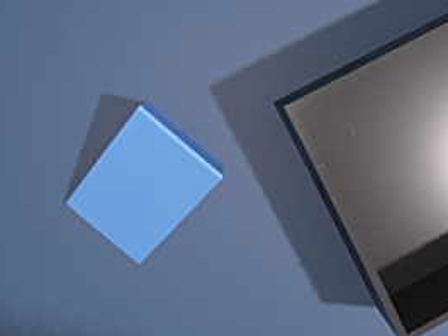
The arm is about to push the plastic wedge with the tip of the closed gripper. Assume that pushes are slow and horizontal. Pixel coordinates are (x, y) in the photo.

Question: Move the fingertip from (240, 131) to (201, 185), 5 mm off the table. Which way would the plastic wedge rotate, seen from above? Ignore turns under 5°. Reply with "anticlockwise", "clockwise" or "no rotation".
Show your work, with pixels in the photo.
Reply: In the photo, it goes mostly down.
The center of mass is at (152, 174).
The push's line passes right of the center of mass.
Pushing down, right of the center of mass, turns it clockwise.
Answer: clockwise
